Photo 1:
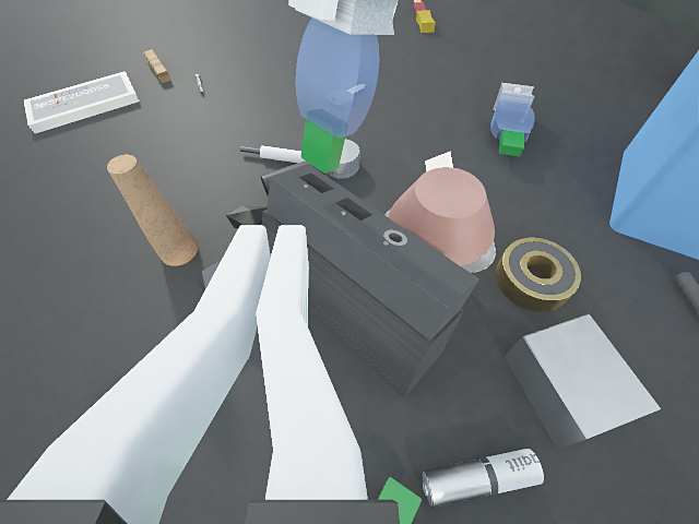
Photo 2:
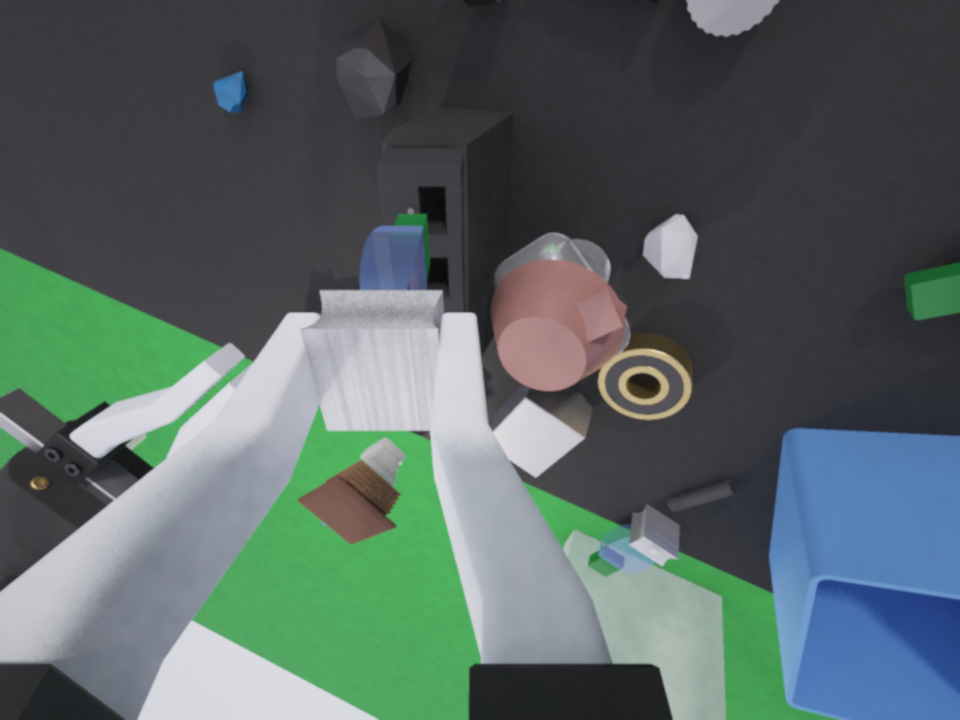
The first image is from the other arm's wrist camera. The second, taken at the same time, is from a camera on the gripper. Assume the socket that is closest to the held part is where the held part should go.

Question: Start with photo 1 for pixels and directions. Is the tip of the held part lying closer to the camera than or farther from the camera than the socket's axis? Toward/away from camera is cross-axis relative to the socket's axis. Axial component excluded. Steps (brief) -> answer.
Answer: Photo 1: leading end at [319, 163], socket at [316, 182]
Photo 2: leading end at [415, 237], socket at [432, 211]
Let g be the gap along the axis, d the offset away from photo 1's camera, and s the offset to the right in photo 1
s ≈ -0.4 mm
In photo 1 it looks 8.3 mm out along the axis: 0.87 g + 0.5 d = 8.3
In photo 2 it looks 8.7 mm out along the axis: 0.37 g - 0.76 d + 0.54 s = 8.7
Solving: g = 12.7 mm, d = -5.5 mm
Answer: Closer

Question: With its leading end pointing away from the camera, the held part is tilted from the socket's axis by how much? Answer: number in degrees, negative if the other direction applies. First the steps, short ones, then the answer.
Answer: Leading end at [319, 163]
50 mm back along its center line: [343, 34]
If it were straight, that would be at [343, 34]
The difference has a component of 0.0 px closer to the camera
At about 0.6 px/mm, that's 0.0 / 0.6 = 0.0 mm
Its back end leans asin(0.0 / 50) = 0° that way
Answer: 0

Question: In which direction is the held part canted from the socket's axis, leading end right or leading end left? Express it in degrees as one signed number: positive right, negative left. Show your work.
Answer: Leading end at [319, 163]
50 mm back along its center line: [343, 34]
If it were straight, that would be at [343, 34]
The difference has a component of 0.0 px left
At about 2.9 px/mm, that's 0.0 / 2.9 = 0.0 mm
Its back end leans asin(0.0 / 50) = 0° that way
Answer: 0
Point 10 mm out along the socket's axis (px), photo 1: [320, 163]
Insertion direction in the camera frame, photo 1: [-0.22, 0.73, 0.65]
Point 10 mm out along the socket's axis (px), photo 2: [430, 223]
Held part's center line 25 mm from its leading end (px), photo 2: [405, 277]
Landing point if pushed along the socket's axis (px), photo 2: [419, 221]
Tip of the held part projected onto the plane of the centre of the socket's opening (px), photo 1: [314, 188]

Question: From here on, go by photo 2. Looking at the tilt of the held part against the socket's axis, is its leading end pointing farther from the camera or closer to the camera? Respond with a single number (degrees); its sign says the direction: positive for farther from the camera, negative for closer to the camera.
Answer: 0
